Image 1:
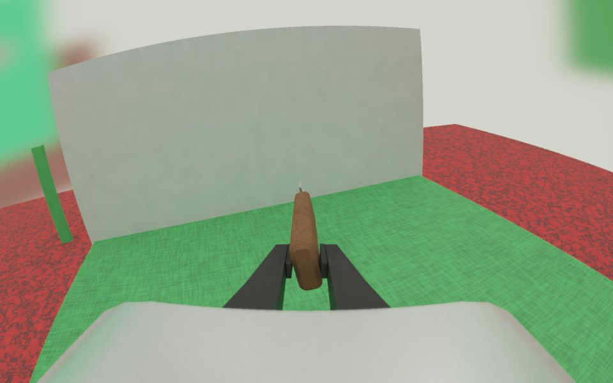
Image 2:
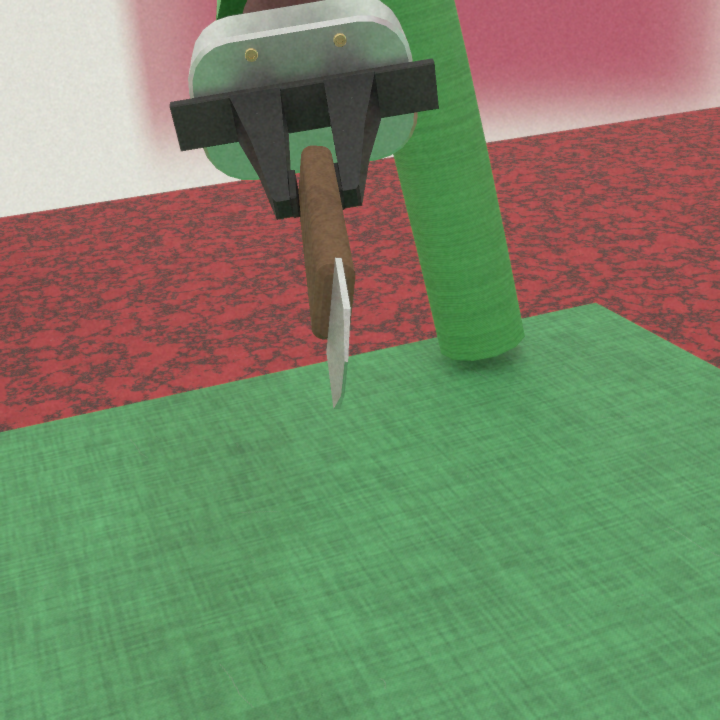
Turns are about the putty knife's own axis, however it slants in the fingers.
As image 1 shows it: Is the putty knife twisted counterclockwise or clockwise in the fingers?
Counterclockwise
